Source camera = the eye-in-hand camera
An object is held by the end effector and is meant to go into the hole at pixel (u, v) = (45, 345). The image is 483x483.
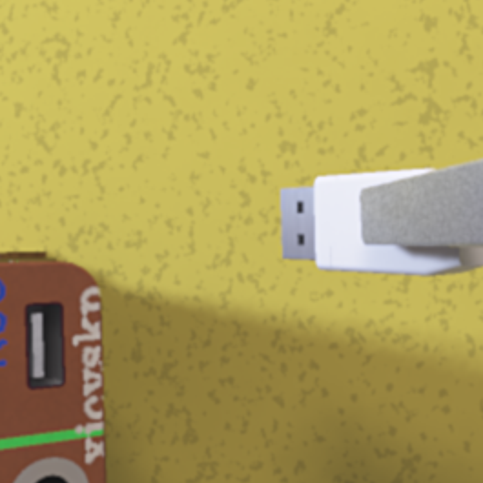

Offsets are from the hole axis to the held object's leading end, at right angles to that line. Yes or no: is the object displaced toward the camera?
No
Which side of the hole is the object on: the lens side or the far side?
the far side
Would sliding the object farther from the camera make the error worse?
Yes
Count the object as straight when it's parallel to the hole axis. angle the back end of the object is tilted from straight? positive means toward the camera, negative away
-8°
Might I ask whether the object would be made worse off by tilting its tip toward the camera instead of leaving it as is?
Yes
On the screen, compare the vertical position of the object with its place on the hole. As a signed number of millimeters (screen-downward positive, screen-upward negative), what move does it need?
+21.2 mm
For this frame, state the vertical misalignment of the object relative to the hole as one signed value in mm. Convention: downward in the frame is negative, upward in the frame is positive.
+21.2 mm
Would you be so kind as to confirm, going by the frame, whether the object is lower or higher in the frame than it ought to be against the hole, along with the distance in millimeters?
Higher, 21.2 mm
